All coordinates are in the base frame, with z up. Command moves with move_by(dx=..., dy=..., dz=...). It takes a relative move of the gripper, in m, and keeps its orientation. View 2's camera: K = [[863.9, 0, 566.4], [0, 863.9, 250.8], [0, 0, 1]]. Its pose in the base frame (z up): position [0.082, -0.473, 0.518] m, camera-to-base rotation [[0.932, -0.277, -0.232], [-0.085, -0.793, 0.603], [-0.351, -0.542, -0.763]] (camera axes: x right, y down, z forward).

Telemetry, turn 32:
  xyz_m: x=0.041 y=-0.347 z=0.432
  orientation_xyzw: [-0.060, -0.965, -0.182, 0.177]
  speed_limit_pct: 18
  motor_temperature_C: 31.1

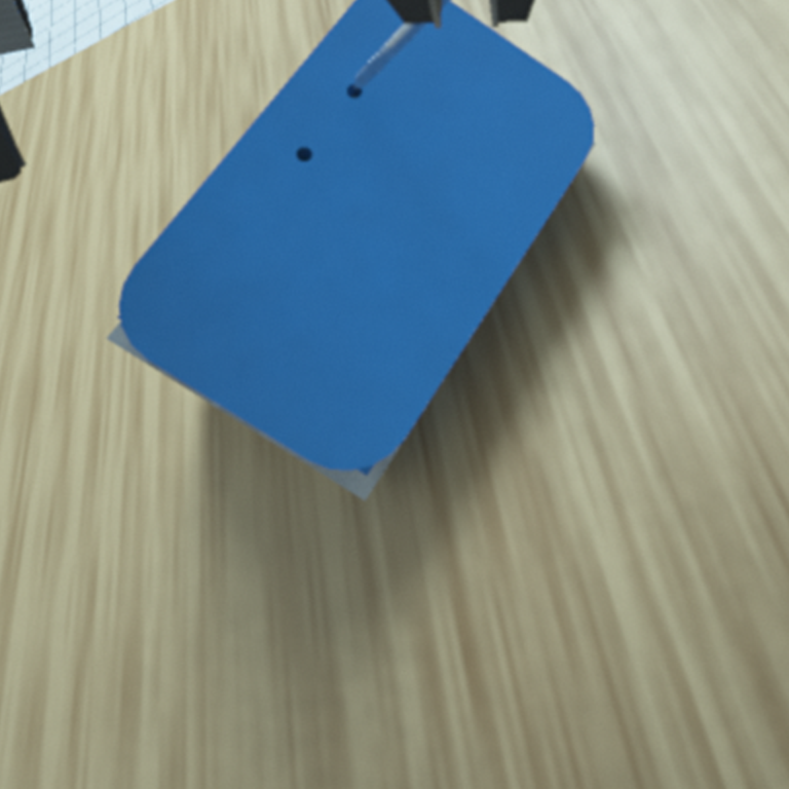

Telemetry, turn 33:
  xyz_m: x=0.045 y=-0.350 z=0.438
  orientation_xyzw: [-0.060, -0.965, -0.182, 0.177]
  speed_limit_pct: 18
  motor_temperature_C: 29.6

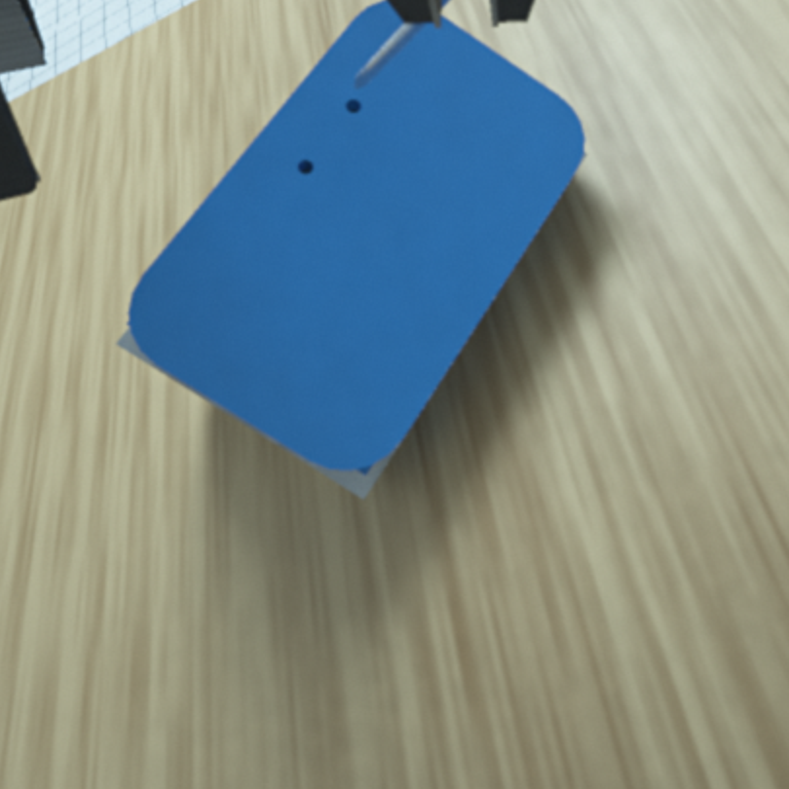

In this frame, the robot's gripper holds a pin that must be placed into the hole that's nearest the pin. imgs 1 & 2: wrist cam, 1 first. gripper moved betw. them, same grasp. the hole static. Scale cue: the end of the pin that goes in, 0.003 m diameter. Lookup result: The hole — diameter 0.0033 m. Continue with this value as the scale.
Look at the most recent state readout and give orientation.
[-0.060, -0.965, -0.182, 0.177]
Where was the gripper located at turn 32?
x=0.041 y=-0.347 z=0.432
